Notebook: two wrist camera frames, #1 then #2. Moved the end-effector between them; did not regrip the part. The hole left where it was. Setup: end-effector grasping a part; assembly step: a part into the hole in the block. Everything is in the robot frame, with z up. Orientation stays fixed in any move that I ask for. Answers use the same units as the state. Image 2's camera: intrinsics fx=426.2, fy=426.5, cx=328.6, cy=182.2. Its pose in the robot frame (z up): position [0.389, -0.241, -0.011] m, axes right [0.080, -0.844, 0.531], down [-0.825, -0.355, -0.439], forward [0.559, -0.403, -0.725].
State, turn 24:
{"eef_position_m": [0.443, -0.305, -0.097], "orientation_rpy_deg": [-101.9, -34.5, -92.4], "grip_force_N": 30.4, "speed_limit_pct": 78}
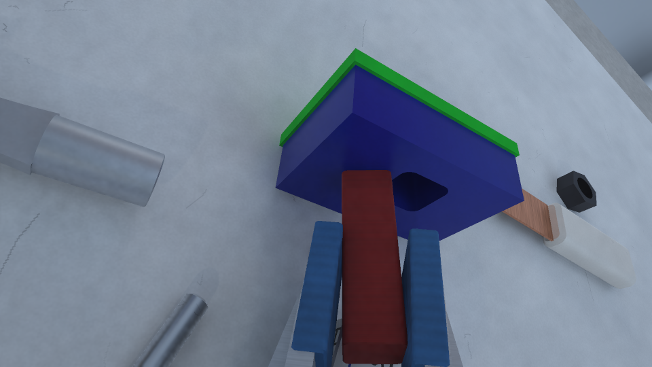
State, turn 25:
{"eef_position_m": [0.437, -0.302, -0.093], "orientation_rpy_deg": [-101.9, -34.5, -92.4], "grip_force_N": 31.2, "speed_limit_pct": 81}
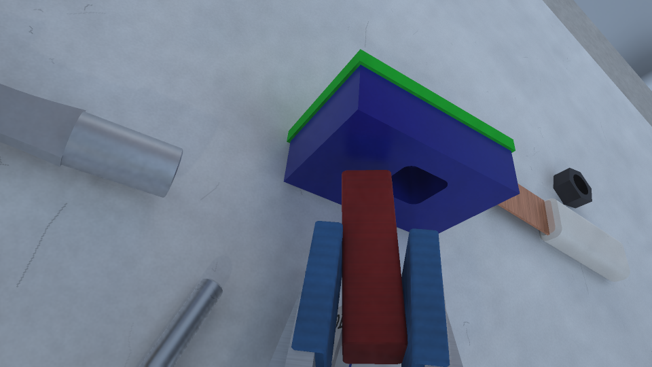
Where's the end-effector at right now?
[0.437, -0.302, -0.093]

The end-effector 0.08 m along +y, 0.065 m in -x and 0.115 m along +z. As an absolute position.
[0.372, -0.222, 0.022]

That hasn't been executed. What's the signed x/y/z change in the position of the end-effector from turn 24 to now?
[-0.006, 0.003, 0.004]

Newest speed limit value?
81%
